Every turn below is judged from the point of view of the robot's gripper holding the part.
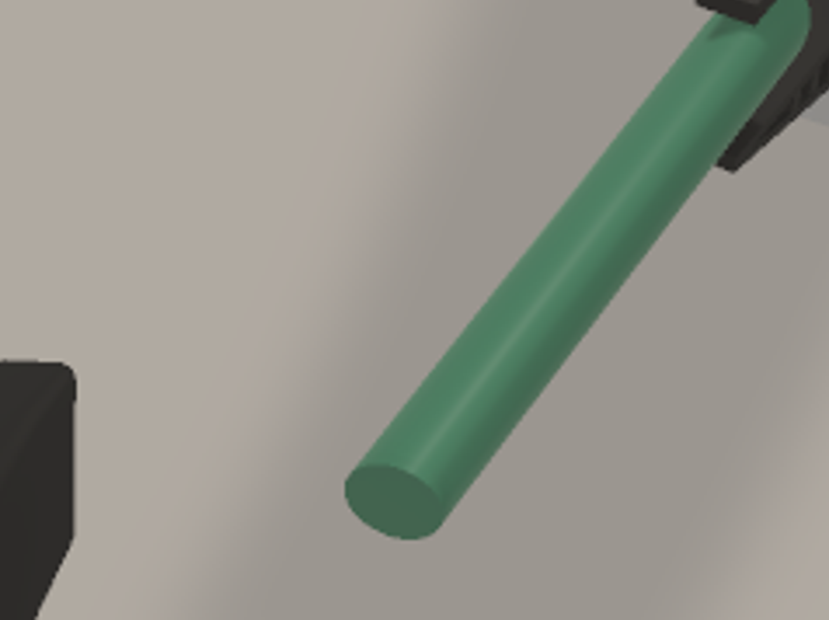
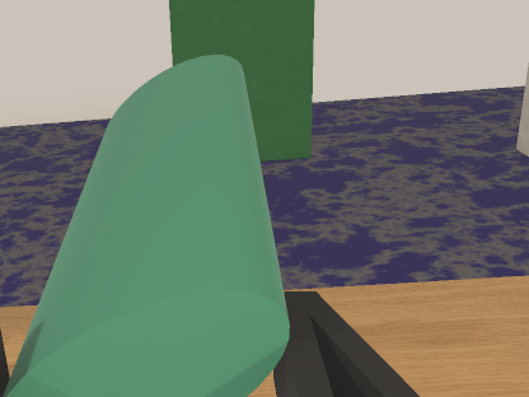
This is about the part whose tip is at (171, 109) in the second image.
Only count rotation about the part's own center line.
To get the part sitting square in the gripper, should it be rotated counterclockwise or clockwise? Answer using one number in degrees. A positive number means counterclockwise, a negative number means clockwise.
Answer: -29
